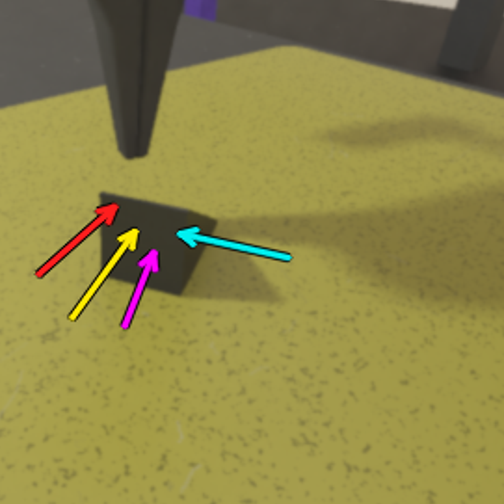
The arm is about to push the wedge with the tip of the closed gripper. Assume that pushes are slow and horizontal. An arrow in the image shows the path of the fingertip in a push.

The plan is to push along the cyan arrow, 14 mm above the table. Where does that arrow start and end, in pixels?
From (288, 257) to (180, 233)

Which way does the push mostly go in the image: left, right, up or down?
left

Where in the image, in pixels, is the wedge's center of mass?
(157, 232)

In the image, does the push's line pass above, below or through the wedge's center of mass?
Through it

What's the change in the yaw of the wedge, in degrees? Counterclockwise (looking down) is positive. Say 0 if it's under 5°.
0
